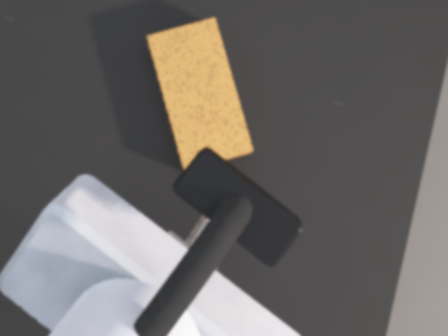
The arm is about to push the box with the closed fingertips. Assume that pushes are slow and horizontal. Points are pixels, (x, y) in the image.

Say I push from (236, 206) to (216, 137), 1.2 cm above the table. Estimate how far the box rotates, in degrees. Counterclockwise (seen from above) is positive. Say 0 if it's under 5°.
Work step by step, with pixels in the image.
In the image, it goes mostly up.
The center of mass is at (199, 95).
The push's line passes through the center of mass.
Pushing up, through the center of mass, slides it with almost no turn.
Answer: 0
